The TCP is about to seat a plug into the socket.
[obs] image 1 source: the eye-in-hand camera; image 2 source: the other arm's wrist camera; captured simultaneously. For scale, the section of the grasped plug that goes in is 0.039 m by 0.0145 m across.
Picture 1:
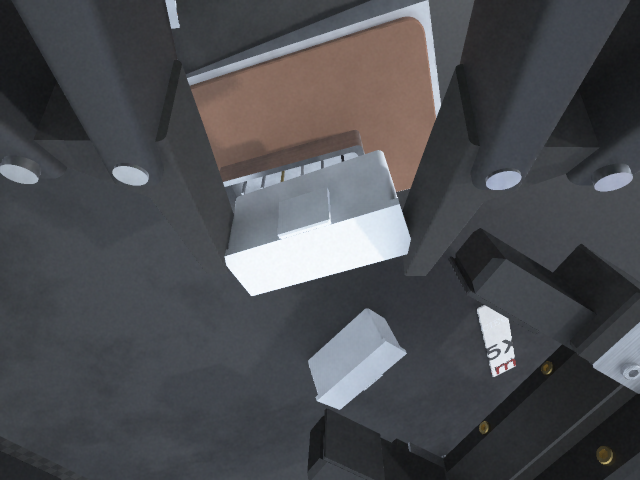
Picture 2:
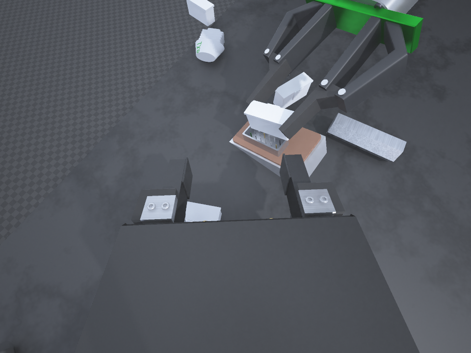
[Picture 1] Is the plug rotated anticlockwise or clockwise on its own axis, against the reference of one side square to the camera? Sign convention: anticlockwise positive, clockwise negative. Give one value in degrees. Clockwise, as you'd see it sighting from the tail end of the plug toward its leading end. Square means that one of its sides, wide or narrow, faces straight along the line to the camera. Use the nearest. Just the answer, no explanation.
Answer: 19.4
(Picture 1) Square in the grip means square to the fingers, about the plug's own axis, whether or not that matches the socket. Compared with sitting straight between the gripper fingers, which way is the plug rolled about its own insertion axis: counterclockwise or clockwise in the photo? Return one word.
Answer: counterclockwise
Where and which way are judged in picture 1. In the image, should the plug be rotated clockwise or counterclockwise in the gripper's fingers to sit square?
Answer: clockwise
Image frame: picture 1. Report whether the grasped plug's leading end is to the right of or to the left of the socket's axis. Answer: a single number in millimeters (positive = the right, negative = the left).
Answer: 5
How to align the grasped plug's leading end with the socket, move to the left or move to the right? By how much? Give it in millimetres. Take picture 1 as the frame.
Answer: Left, 5 mm
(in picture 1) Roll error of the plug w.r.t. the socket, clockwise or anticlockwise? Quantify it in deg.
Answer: Anticlockwise, 4.3°
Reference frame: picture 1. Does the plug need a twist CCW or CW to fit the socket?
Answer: It needs a 4.3° twist CW.
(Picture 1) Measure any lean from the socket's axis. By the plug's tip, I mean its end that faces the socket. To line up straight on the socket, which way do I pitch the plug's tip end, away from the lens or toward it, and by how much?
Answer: Away from the lens, 5.4°
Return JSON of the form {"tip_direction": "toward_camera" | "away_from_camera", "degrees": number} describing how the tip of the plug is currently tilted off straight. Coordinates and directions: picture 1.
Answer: {"tip_direction": "toward_camera", "degrees": 5.4}
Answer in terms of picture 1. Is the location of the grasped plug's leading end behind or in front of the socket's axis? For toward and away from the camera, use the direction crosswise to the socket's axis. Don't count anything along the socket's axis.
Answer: In front
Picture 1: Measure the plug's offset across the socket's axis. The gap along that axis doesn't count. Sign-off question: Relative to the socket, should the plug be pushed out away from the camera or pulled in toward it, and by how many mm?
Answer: Out away from the camera, 6 mm
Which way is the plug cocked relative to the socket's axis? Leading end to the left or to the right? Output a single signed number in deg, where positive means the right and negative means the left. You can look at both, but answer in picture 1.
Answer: -1.3
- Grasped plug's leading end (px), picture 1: (315, 194)
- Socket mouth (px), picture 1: (295, 192)
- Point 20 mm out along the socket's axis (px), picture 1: (292, 236)
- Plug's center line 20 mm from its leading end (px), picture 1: (317, 251)
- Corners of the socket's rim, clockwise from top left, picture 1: (220, 188), (356, 150), (369, 196), (241, 228)
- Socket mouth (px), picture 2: (264, 135)
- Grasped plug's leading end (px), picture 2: (272, 128)
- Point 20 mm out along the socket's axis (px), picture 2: (261, 120)
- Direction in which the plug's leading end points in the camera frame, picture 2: [0.29, 0.43, 0.86]
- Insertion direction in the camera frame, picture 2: [0.23, 0.50, 0.84]
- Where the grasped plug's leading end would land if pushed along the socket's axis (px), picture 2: (273, 135)
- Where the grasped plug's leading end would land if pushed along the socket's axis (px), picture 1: (315, 174)
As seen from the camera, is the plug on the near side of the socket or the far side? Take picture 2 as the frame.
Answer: near
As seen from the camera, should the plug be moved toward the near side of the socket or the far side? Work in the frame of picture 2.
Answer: far
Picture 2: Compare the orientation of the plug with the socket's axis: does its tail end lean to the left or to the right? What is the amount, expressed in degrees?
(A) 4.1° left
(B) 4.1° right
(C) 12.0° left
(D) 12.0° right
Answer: A
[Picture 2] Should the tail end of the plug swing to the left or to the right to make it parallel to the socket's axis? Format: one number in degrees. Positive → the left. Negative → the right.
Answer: -4.1
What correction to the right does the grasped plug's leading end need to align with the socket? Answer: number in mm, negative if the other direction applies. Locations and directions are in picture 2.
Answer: -8
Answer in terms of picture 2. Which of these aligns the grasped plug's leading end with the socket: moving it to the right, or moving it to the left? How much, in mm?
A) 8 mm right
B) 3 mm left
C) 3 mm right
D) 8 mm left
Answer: D
